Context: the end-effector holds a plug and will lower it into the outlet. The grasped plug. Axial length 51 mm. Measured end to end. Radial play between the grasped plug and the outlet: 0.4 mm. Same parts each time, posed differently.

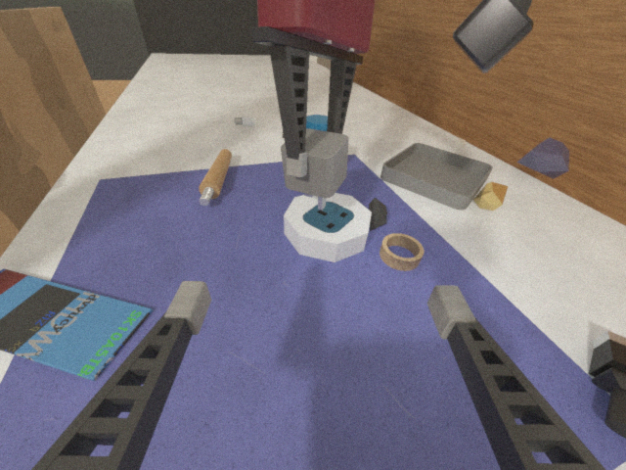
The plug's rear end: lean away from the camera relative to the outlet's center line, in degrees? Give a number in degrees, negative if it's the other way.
-4

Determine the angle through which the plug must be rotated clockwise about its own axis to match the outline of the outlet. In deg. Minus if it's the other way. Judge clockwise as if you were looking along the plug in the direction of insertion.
12

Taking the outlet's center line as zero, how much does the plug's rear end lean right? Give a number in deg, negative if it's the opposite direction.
-5

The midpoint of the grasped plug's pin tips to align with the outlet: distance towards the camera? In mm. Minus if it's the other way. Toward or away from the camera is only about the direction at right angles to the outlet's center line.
-4.9
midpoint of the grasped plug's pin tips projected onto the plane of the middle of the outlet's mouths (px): (315, 217)
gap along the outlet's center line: 21.7 mm

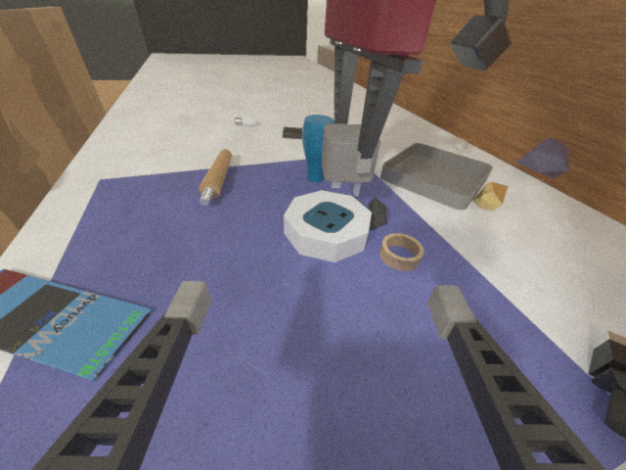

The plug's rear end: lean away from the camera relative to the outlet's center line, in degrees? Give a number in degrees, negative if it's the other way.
-1

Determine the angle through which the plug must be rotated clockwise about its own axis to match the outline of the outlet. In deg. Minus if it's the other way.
41

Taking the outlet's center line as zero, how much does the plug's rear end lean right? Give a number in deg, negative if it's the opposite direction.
0

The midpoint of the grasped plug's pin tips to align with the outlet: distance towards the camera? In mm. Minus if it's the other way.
18.5
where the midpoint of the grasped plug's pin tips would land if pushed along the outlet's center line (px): (340, 206)
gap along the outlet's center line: 21.4 mm

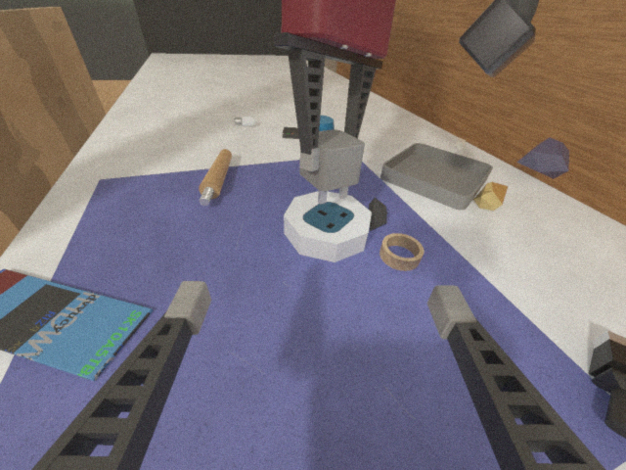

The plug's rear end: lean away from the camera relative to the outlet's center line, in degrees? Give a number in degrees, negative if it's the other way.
3

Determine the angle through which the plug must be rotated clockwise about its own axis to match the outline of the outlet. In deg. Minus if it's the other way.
-23

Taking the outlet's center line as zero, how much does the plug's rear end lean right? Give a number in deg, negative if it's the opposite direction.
-1

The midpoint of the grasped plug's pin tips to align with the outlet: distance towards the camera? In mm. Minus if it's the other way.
5.9
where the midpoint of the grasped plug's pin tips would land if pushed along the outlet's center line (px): (325, 211)
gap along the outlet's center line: 18.4 mm

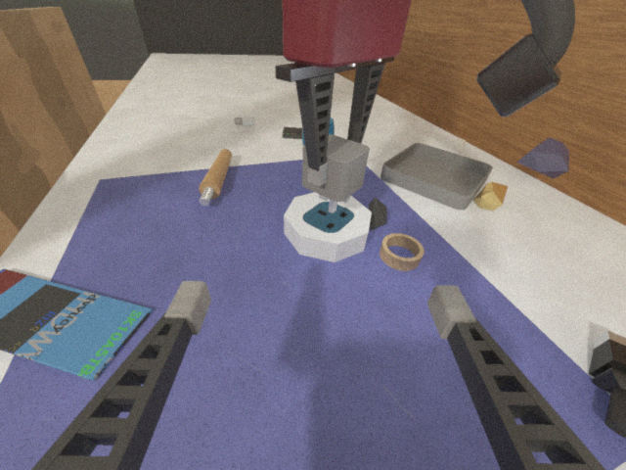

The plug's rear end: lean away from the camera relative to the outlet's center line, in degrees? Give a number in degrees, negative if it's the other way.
0

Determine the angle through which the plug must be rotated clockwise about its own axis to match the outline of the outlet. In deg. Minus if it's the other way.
0

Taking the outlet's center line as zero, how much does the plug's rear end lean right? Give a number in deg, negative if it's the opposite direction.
0

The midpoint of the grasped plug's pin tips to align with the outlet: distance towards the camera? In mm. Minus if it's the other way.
0.0
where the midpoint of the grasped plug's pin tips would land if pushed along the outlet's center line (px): (328, 215)
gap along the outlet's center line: 15.6 mm

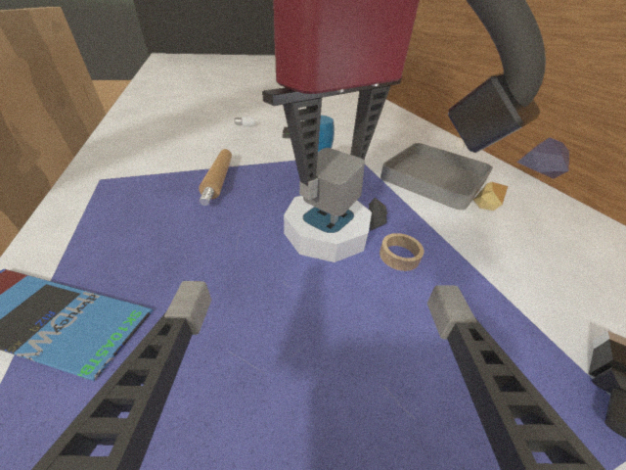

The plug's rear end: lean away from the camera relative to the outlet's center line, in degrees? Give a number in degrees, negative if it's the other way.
-8

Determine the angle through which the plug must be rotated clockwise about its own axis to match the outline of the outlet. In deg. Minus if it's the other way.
1

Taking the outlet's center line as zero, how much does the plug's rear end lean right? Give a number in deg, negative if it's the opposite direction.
-5

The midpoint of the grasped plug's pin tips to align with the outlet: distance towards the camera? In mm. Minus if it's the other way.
5.7
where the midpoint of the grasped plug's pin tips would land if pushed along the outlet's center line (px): (332, 212)
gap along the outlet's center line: 2.4 mm

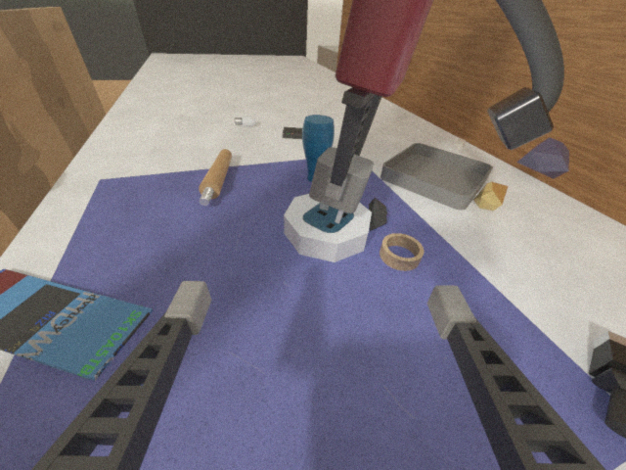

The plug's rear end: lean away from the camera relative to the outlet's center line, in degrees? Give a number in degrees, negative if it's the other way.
2

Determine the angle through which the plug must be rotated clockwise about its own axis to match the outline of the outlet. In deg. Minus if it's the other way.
17

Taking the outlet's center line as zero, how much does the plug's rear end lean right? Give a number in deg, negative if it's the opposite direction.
9

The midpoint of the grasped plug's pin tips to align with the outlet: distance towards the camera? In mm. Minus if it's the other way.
0.9
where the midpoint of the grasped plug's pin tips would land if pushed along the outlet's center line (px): (330, 215)
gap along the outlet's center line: 4.4 mm

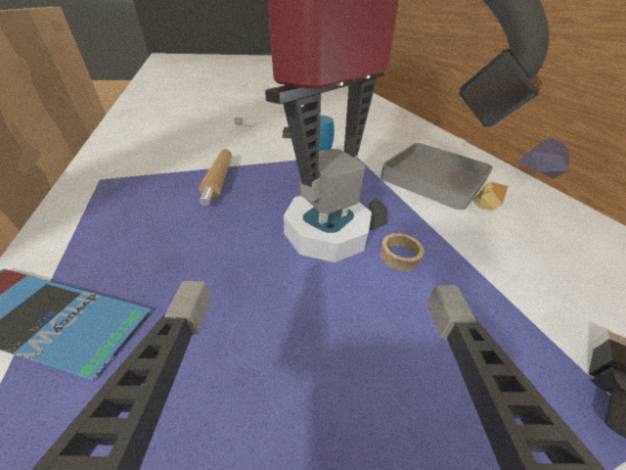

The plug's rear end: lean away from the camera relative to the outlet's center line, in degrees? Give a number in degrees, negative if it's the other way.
1

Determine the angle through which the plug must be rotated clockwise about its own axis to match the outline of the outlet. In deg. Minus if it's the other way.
-20

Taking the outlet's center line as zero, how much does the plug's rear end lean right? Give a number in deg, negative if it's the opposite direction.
0

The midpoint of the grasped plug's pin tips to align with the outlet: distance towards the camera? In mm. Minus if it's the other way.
-3.3
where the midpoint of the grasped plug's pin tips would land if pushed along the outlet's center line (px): (326, 217)
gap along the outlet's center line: 5.0 mm

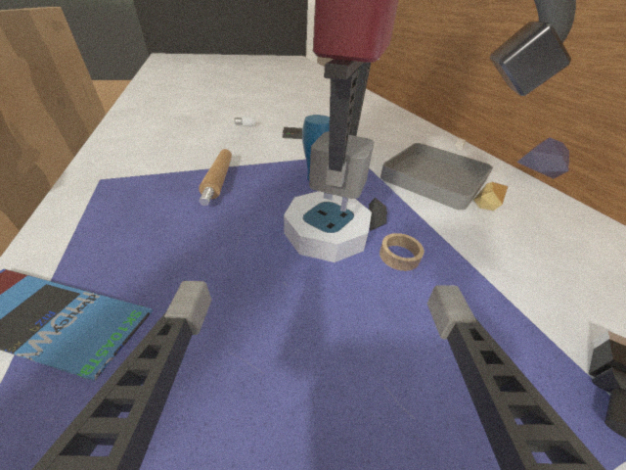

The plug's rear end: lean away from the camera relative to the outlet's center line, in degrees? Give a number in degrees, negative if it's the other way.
0

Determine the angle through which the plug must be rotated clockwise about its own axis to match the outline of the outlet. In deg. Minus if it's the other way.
18

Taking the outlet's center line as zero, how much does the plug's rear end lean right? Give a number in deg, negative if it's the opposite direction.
0

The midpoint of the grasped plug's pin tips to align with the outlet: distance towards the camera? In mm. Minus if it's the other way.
-3.0
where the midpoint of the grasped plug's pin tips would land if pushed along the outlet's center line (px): (333, 218)
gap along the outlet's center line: 19.9 mm
